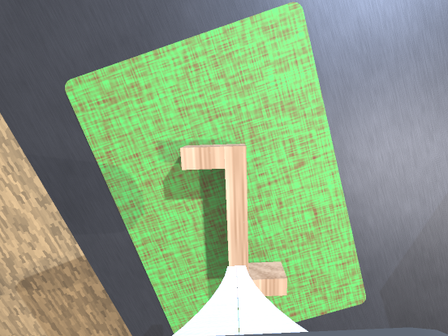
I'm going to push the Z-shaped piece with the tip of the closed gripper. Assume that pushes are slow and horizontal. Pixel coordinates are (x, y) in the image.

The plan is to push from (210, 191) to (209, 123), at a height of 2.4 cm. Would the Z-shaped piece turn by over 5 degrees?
Yes.

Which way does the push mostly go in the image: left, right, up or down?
up
